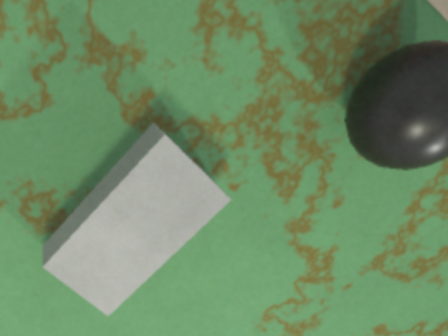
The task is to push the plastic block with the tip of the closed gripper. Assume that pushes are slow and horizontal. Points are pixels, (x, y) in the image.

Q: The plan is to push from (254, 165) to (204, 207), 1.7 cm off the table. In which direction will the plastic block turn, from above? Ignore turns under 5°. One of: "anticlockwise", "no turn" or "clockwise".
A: clockwise
